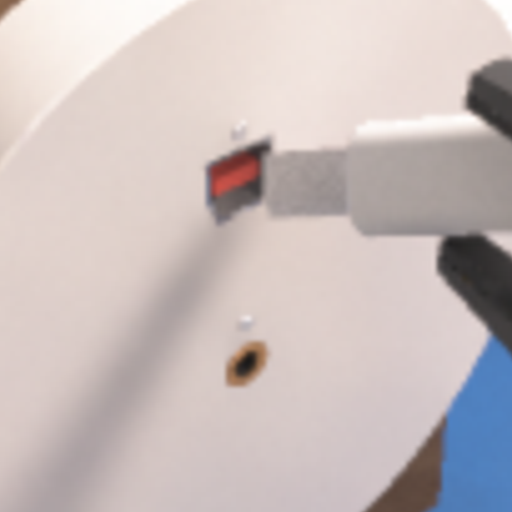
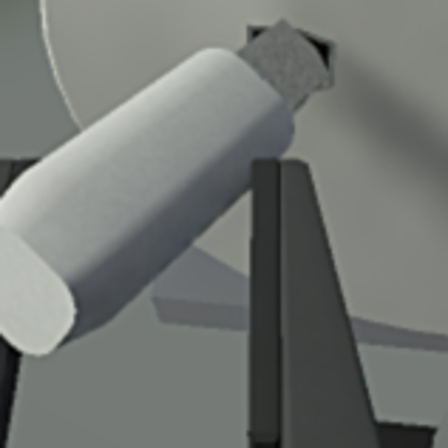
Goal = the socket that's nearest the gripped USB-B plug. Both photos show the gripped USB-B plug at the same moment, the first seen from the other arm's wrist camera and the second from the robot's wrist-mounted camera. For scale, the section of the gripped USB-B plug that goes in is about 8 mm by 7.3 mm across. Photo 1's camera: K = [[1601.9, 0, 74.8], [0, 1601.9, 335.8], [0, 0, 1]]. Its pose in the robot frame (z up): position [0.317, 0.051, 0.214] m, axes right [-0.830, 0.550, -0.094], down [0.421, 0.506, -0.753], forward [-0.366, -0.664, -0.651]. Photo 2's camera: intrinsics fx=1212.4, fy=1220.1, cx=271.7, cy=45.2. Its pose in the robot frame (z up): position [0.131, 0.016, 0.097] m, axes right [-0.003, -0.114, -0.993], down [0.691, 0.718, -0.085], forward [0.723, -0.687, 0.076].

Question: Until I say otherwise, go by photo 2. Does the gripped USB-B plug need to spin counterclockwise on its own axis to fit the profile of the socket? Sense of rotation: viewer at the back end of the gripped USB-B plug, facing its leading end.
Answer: Yes

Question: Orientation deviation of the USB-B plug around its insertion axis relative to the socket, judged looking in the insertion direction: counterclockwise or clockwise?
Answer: clockwise

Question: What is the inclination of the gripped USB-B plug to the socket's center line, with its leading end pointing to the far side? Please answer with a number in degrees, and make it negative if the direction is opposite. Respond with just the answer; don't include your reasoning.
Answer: 20.3

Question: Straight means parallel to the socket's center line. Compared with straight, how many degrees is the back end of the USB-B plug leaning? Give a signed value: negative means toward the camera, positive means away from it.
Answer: -20.3°

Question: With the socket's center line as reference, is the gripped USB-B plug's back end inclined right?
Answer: No

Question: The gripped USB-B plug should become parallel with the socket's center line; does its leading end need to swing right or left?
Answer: Left

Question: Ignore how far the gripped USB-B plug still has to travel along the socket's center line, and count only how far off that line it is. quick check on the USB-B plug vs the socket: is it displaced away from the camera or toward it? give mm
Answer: toward the camera, 3 mm

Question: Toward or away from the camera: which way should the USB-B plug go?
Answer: Away from the camera
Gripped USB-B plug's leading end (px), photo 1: (282, 186)
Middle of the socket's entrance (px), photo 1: (240, 181)
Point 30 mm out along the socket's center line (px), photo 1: (420, 308)
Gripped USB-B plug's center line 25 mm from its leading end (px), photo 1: (478, 175)
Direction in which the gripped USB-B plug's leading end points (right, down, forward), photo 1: [-0.74, -0.02, 0.67]
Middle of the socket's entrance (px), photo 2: (291, 61)
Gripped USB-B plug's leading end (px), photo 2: (289, 67)
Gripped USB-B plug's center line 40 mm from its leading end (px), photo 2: (54, 257)
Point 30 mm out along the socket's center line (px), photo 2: (256, 306)
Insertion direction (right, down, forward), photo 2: [0.11, -0.71, 0.69]
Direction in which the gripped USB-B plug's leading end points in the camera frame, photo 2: [0.45, -0.34, 0.82]
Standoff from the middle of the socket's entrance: 4 mm
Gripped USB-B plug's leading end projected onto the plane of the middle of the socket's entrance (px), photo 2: (293, 41)
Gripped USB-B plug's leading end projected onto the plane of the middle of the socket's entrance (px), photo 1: (261, 172)

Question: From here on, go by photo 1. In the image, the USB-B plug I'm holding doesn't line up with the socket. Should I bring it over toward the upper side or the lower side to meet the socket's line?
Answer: lower

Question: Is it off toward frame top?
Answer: Yes
